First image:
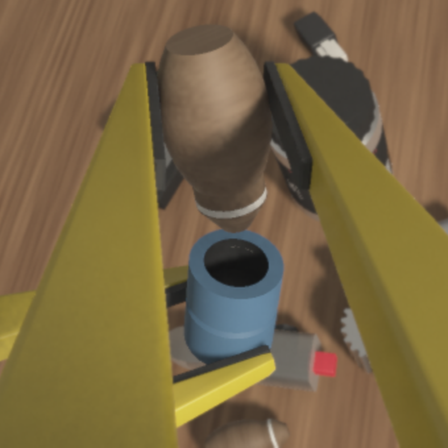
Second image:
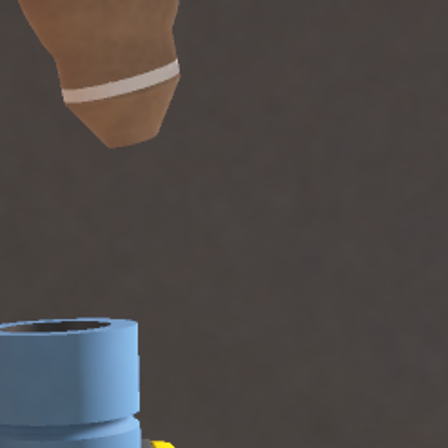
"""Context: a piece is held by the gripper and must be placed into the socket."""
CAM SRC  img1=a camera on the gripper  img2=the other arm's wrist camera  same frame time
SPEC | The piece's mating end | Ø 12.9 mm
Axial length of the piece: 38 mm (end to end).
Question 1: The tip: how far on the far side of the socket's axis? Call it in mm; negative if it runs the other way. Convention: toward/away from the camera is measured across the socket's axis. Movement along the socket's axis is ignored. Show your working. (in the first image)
The first image: tip at (236, 223), socket at (236, 262)
The second image: tip at (132, 140), socket at (54, 326)
Let g be the gap along the axis, d the offset away from the first image's camera, and s the offset to the right in the first image
s ≈ -0.8 mm
In the first image it looks 7.0 mm out along the axis: 0.69 g + 0.73 d = 7.0
In the second image it looks 20.5 mm out along the axis: 1.0 g + 0.03 d + 0.09 s = 20.5
Solving: g = 20.9 mm, d = -10.1 mm
Answer: -10.1
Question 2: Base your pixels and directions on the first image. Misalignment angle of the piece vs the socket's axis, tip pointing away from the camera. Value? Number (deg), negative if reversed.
-7
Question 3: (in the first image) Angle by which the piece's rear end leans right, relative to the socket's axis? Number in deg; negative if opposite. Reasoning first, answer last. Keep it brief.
Tip at (236, 223)
30 mm back along its center line: (207, 80)
If it were straight, that would be at (250, 92)
The difference has a component of 44.9 px left
At about 6.03 px/mm, that's 44.9 / 6.03 = 7.4 mm
Its rear end leans asin(7.4 / 30) = 14° that way, so its tip points right
Answer: -14
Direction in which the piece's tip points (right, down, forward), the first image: [0.20, 0.87, 0.45]
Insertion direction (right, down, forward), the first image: [-0.02, 0.81, 0.59]
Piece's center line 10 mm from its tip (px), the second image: (114, 49)
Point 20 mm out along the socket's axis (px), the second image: (48, 155)
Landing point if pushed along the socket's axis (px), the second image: (136, 325)
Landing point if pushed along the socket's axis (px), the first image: (227, 299)
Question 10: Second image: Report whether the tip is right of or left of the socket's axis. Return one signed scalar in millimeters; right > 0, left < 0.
9.6
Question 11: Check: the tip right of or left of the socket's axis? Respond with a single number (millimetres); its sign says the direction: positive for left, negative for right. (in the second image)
-9.6
